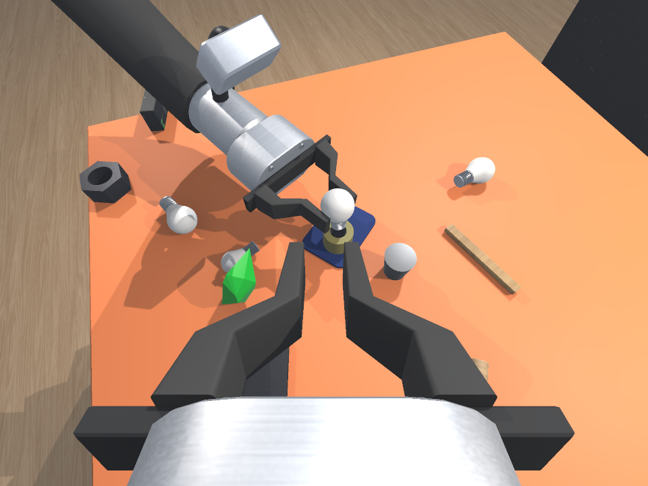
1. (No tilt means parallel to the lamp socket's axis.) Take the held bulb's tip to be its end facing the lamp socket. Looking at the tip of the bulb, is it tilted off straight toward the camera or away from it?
Away
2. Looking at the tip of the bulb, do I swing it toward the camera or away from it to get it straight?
Toward
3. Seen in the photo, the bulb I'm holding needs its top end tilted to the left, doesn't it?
No
